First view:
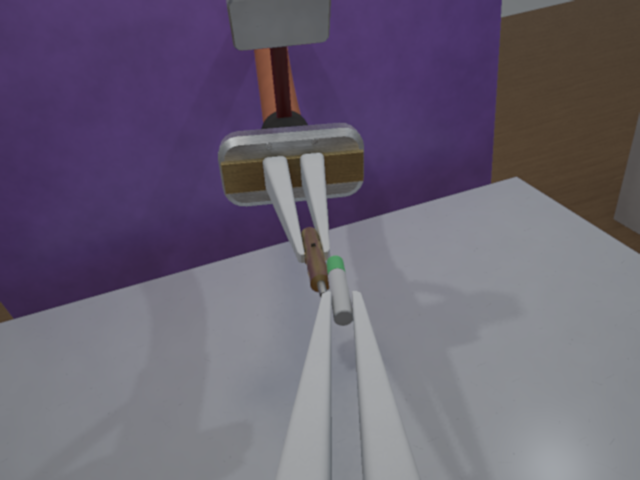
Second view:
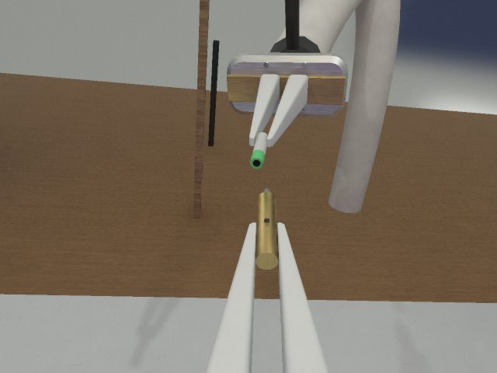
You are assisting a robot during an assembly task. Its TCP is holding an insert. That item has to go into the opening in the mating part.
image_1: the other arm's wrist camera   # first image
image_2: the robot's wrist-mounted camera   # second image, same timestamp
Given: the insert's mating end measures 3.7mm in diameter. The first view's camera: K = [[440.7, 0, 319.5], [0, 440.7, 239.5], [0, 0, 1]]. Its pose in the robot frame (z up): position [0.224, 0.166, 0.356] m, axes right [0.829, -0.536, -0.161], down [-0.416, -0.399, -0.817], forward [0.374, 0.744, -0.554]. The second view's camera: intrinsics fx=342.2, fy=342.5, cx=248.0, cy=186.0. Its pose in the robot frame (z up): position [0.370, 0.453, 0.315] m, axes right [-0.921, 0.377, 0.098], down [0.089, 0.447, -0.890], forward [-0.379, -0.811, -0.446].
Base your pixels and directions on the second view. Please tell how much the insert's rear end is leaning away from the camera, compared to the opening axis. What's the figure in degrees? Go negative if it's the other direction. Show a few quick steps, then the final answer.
If it were straight, the insert would be seen about 31° from end-on
It's seen about 31° from end-on
Its rear end leans 31 - 31 = 0°
So: 0
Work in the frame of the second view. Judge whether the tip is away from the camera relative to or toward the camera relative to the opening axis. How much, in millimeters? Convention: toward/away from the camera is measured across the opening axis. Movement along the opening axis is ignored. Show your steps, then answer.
The second view: tip at [266, 191], opening at [256, 163]
The first view: tip at [323, 295], opening at [334, 262]
Let g be the gap along the axis, d the offset away from the second view's camera, and s the offset to the right in the second view
s ≈ 8.4 mm
In the second view it looks 13.9 mm out along the axis: 0.45 g + 0.89 d - 0.04 s = 13.9
In the first view it looks -13.7 mm out along the axis: 0.54 g - 0.84 d - 0.06 s = -13.7
Solving: g = 0.2 mm, d = 15.9 mm
So: Away, 15.9 mm
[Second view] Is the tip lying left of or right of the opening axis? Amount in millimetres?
Right, 8.4 mm
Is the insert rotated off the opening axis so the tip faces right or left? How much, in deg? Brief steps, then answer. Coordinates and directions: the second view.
Tip at [266, 191]
50 mm back along its center line: [266, 249]
If it were straight, that would be at [257, 249]
The difference has a component of 8.9 px right
At about 2.29 px/mm, that's 8.9 / 2.29 = 3.9 mm
Its rear end leans asin(3.9 / 50) = 4° that way, so its tip points left
So: Left, 4°
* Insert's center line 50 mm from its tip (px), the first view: [310, 240]
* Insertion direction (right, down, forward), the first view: [0.05, 0.49, -0.87]
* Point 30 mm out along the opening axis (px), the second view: [249, 191]
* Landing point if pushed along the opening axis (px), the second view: [266, 190]
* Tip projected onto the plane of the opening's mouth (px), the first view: [323, 295]
